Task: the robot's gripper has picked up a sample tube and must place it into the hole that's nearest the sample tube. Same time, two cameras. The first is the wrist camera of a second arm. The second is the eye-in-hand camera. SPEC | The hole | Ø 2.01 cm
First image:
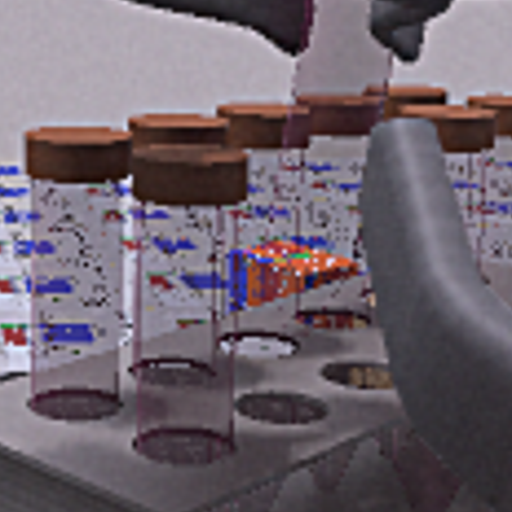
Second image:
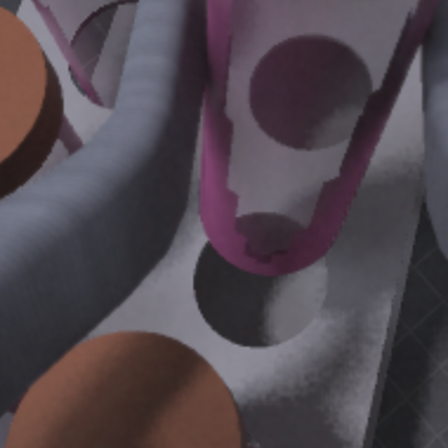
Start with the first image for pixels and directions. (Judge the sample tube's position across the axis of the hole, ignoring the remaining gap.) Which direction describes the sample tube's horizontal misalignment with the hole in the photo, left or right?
Right

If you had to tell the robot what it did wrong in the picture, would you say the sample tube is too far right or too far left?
I'd say it's too far right.

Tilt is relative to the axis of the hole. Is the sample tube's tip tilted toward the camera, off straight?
No.

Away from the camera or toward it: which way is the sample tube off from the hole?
away

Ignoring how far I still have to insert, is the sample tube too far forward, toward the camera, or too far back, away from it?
It's too far back.

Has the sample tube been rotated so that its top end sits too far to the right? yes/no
yes

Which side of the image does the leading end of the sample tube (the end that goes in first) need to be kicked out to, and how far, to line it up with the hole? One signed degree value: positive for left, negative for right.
-7.7°
